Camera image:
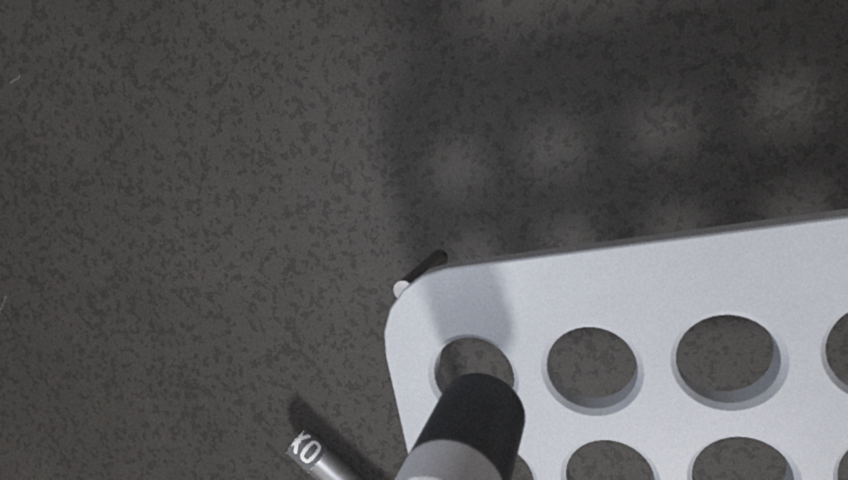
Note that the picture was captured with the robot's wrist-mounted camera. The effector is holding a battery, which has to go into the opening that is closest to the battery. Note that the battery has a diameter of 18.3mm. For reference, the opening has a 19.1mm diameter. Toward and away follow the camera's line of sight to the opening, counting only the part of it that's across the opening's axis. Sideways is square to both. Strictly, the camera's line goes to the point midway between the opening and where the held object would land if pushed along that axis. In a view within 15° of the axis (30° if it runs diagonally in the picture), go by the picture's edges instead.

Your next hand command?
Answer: Shift the battery 4.9 mm left. Then guide it straight in.
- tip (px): [482, 411]
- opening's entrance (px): [472, 378]
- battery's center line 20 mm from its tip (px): [459, 470]
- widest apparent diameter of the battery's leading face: 89 px
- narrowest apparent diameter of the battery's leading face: 74 px
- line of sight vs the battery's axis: 33 degrees
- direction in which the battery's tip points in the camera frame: [0.30, -0.24, 0.92]
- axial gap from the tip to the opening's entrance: 11.3 mm
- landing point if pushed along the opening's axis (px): [491, 387]
